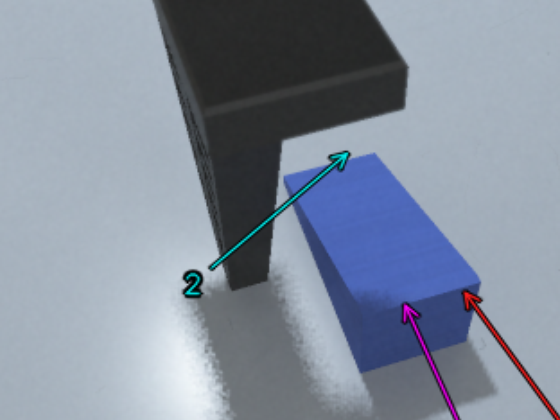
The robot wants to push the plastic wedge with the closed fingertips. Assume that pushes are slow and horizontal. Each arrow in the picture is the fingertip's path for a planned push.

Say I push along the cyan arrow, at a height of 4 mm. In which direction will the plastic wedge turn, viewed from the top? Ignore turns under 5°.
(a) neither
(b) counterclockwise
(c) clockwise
c
